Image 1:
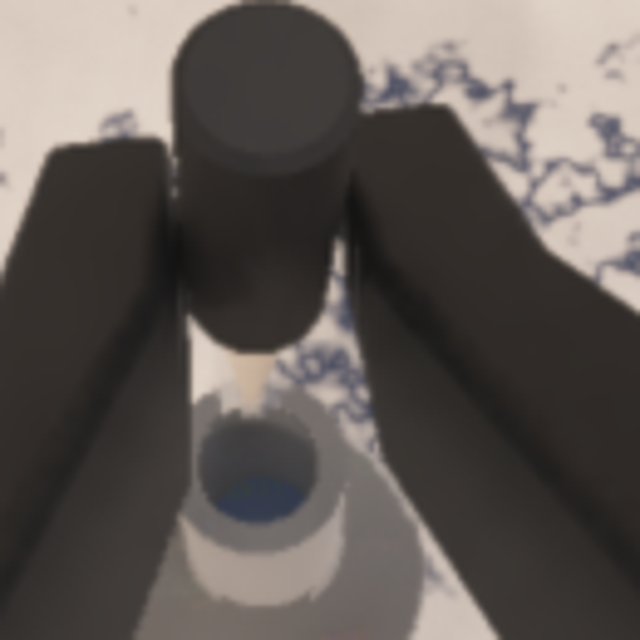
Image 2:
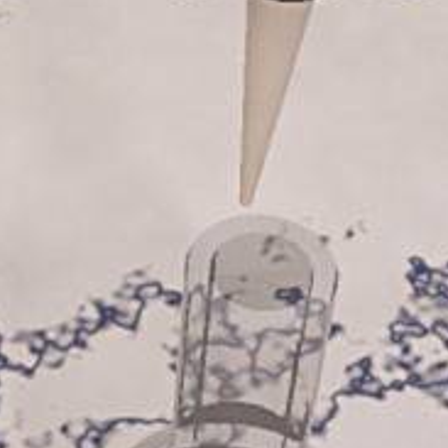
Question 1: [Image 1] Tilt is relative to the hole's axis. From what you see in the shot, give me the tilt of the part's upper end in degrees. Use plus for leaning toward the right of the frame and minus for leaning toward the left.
2°

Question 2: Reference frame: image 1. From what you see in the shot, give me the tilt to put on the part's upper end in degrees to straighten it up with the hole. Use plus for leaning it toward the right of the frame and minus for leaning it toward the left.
-2°

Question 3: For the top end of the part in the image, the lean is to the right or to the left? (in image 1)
right

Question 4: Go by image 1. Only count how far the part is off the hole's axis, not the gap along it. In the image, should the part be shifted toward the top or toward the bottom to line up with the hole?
Toward the bottom

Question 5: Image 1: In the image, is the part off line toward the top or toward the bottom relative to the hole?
Toward the top

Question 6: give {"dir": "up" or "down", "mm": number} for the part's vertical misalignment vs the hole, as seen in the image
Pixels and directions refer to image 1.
{"dir": "up", "mm": 5.1}
